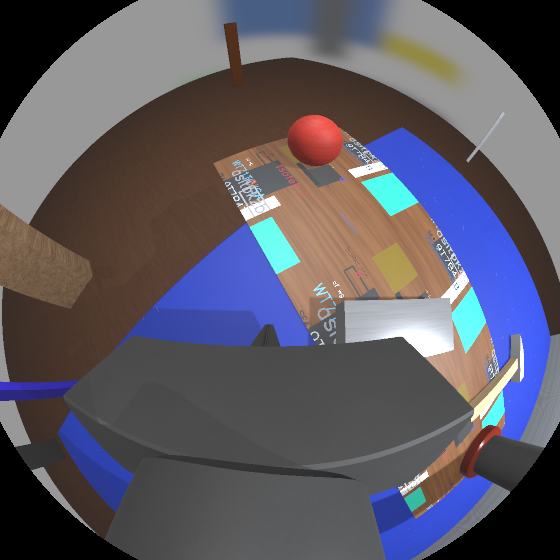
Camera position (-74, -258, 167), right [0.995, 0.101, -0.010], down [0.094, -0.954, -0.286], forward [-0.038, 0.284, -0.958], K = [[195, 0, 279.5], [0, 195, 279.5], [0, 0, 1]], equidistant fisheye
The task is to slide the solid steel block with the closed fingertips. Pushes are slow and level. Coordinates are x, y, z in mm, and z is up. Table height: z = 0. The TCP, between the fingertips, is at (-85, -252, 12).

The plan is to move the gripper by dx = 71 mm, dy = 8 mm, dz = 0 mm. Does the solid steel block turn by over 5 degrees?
No
